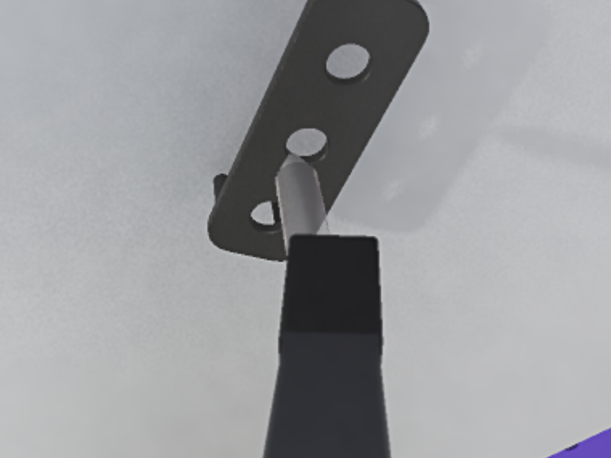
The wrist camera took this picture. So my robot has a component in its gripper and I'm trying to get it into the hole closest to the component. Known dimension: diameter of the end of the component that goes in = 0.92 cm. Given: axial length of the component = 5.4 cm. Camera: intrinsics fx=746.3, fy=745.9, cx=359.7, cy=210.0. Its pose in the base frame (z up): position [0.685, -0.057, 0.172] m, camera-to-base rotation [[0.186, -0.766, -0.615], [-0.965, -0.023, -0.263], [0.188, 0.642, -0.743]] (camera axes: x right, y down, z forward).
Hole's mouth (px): (307, 146)
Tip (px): (292, 157)
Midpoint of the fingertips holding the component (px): (332, 295)
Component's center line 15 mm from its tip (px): (300, 198)
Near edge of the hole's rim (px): (303, 129)
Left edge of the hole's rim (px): (286, 151)
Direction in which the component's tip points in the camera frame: [-0.18, -0.63, 0.75]
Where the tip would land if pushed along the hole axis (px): (286, 130)
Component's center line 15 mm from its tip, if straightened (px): (301, 198)

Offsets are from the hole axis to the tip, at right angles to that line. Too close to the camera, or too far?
Too close.

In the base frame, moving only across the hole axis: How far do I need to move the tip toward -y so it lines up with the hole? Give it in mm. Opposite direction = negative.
+6

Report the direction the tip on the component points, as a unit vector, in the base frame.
[-0.01, -0.01, -1.00]

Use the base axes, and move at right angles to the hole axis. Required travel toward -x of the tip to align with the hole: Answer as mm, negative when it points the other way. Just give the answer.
+5

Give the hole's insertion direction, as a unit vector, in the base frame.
[0.00, 0.00, -1.00]

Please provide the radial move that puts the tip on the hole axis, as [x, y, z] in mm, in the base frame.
[-4.6, -5.6, 0.0]
